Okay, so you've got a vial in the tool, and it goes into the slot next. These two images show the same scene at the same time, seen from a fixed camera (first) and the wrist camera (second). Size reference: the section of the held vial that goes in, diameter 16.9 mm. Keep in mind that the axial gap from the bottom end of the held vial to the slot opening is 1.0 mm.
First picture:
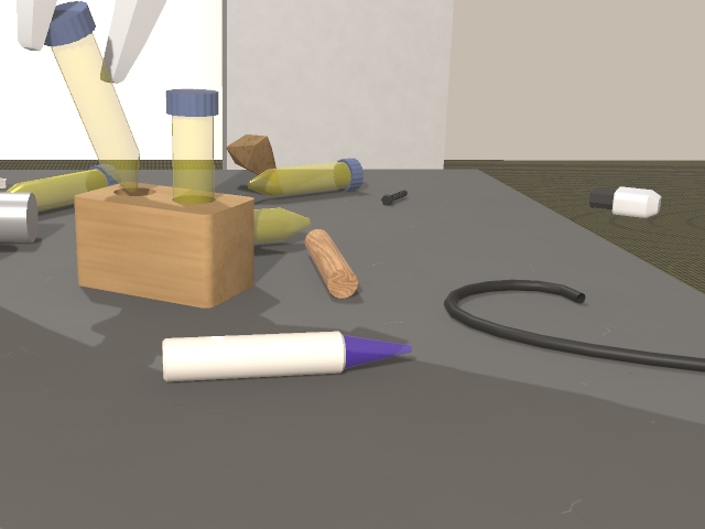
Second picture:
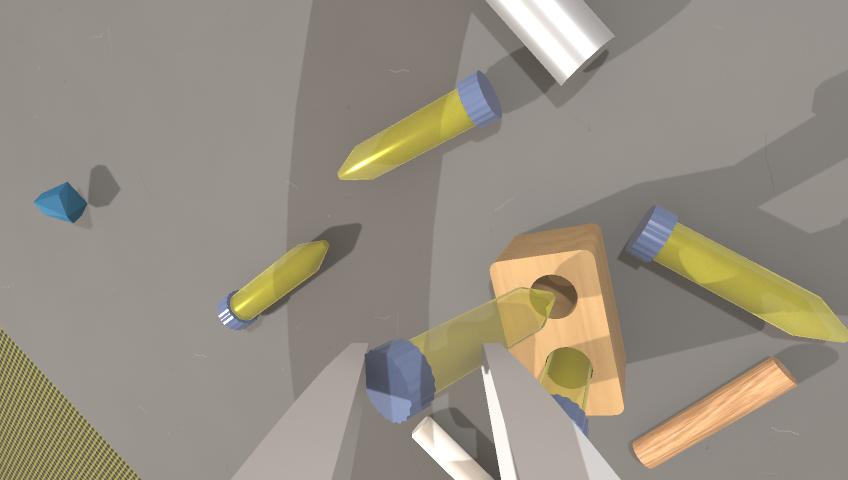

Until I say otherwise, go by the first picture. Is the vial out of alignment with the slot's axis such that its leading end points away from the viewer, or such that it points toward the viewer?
Away

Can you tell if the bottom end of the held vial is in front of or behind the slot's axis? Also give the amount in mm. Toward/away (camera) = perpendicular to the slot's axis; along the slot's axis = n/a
0 mm

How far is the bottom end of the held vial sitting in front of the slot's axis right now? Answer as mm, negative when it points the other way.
0

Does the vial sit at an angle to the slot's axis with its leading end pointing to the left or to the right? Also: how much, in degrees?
18° right

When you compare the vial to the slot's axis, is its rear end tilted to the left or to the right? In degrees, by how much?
18° left
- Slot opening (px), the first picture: x=135, y=191
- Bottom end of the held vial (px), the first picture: x=132, y=189
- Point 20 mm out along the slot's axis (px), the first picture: x=133, y=145
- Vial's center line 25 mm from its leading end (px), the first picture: x=112, y=139
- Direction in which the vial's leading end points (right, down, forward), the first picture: [0.21, 0.79, 0.58]
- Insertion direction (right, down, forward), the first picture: [-0.03, 0.96, 0.27]
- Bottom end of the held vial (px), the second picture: x=550, y=297
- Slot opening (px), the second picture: x=553, y=297
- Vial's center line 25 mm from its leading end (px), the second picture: x=509, y=319
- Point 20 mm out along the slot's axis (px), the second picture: x=544, y=318
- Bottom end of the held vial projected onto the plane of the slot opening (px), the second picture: x=550, y=296
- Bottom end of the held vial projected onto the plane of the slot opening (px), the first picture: x=132, y=192

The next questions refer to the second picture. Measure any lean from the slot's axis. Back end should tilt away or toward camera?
toward
